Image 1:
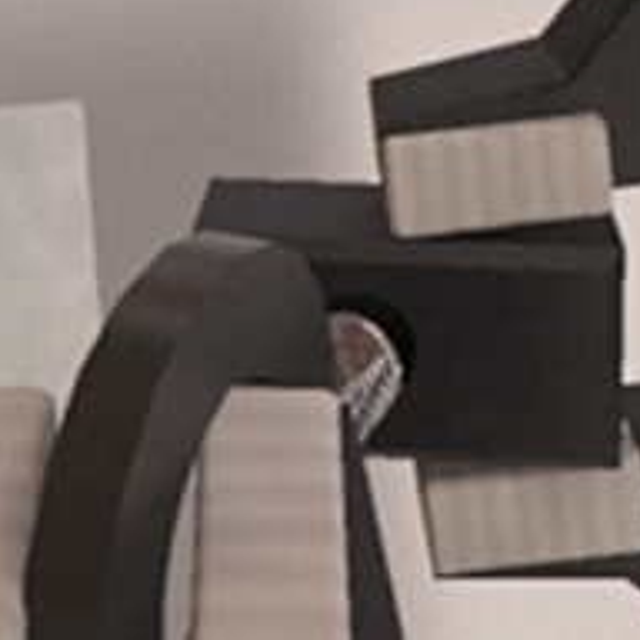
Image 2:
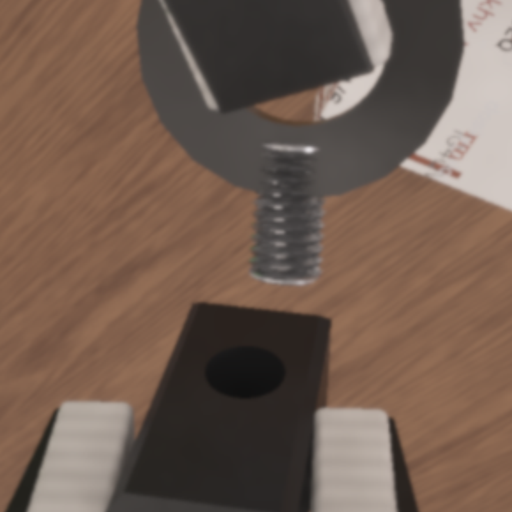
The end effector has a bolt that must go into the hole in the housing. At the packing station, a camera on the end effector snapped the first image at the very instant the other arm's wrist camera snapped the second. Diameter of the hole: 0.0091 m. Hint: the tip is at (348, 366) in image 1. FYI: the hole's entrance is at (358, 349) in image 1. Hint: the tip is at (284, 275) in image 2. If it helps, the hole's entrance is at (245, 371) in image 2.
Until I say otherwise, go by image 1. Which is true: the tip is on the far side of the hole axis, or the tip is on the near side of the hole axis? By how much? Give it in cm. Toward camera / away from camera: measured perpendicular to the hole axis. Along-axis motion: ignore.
0.4 cm to the near side

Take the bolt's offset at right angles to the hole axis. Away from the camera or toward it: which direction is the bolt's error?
Toward the camera.
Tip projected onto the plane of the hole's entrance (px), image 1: (354, 299)
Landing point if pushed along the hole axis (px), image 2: (280, 373)

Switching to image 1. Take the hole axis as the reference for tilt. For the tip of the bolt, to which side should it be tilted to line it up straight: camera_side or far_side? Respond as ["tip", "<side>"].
["tip", "far_side"]
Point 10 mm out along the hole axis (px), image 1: (354, 404)
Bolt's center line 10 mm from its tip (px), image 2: (290, 183)

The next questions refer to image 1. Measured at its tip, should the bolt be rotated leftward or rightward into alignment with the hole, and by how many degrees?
Leftward, 18°

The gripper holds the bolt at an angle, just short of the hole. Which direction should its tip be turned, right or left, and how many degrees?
Left, 18 degrees
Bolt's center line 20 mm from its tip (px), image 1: (236, 492)
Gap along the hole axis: 1.3 cm

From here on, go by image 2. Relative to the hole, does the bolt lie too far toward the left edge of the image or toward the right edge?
It lies too far toward the right edge.

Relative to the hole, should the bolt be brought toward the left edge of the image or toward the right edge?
It should be brought toward the left edge.
